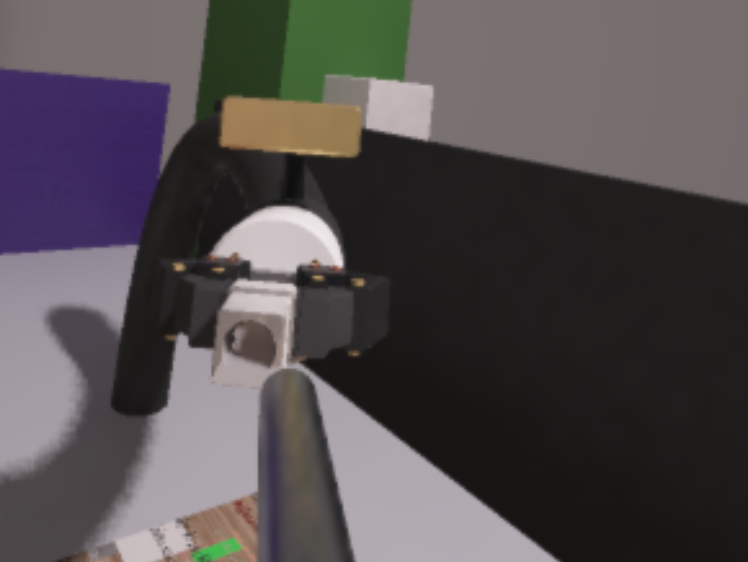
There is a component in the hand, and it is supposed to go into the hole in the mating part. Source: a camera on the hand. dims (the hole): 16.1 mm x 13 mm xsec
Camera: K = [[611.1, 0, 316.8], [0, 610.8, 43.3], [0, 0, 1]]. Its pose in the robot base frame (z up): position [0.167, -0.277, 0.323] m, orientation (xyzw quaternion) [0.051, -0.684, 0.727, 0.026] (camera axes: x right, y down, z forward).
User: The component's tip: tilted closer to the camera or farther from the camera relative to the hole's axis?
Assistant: Farther
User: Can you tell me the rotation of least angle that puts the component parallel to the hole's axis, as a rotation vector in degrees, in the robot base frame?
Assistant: [-1, 1, -6]
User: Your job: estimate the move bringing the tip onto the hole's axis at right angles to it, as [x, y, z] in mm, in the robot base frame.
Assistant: [13.7, -0.1, 1.0]
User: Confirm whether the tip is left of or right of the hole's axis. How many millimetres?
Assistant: Right, 13.6 mm
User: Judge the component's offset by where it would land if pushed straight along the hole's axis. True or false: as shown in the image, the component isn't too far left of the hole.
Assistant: True
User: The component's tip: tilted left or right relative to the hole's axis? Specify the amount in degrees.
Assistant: Left, 6°
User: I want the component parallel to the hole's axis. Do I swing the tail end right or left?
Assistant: Left
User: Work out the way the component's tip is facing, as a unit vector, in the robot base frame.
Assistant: [0.10, -0.98, -0.14]
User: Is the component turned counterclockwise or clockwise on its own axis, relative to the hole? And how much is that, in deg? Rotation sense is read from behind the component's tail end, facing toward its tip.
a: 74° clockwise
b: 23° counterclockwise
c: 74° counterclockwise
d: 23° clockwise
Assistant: b
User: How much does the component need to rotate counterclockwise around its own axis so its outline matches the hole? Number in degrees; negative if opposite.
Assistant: -23
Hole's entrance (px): (248, 349)
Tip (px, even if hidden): (287, 398)
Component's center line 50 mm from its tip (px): (300, 515)
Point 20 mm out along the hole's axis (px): (238, 372)
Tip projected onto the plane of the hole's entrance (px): (294, 359)
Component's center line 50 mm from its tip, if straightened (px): (268, 516)
